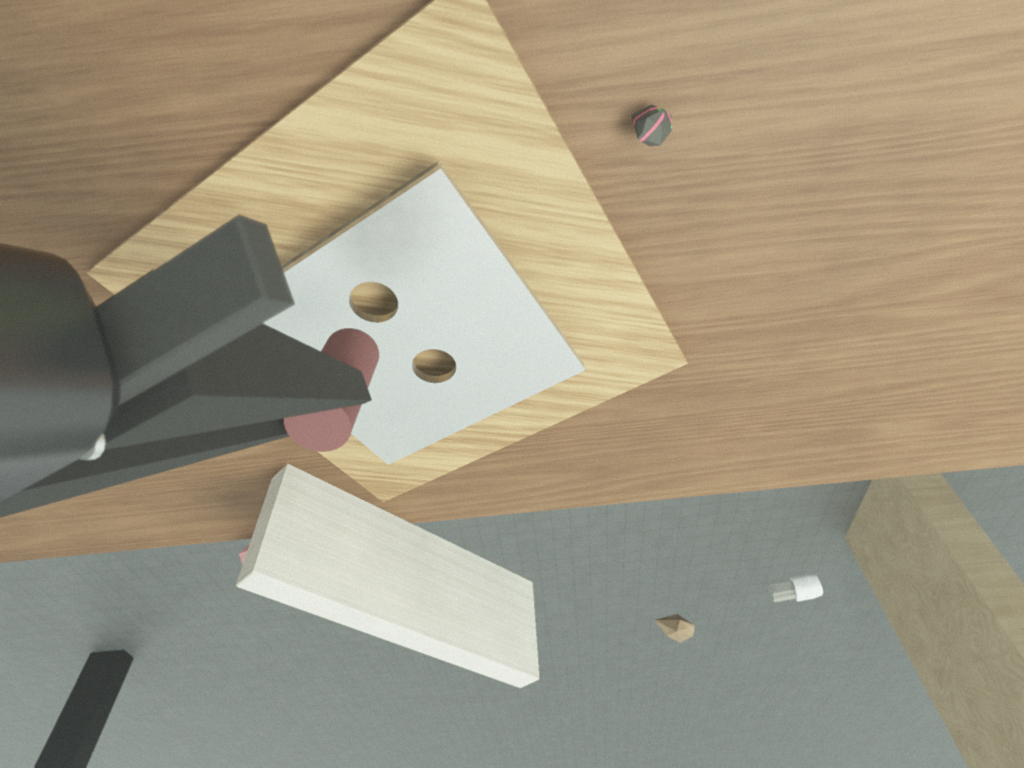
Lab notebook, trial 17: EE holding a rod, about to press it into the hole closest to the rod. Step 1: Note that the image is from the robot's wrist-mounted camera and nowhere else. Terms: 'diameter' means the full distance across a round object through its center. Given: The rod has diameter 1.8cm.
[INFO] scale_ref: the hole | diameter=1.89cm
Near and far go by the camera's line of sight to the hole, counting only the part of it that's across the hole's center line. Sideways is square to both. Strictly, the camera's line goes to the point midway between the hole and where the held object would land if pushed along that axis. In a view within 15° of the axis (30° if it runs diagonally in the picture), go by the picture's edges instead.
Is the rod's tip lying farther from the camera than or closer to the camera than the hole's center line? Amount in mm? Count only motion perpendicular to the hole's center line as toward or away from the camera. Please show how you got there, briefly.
Tip at (352,352), hole at (373,302)
Gap along the axis ≈ 35.7 mm
Pushed straight in, it lands at (367,293)
Its miss has a component of 7.1 px closer to the camera
Scale that way ≈ 2.16 px/mm
Offset = 7.1 / 2.16 = 3.3 mm
So: 3.3 mm closer

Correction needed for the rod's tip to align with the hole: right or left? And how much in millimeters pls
3.0 mm right

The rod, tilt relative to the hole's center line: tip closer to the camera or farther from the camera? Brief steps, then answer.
Tip at (352,352)
30 mm back along its center line: (329,399)
If it were straight, that would be at (335,415)
The difference has a component of 12.2 px closer to the camera
At about 2.41 px/mm, that's 12.2 / 2.41 = 5.1 mm
Its back end leans asin(5.1 / 30) = 10° that way, so its tip points farther from the camera
So: farther

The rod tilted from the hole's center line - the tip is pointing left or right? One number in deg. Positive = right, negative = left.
+5
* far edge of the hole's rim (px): (368,321)
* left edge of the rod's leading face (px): (325,344)
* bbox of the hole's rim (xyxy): [348, 281, 398, 322]
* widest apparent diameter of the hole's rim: 51 px
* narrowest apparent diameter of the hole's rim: 40 px
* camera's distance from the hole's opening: 23.5 cm
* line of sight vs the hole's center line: 35°
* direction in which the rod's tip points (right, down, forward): [-0.01, -0.51, 0.86]
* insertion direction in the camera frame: [-0.04, -0.66, 0.75]
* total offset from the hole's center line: 4.4 mm
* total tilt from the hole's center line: 11°
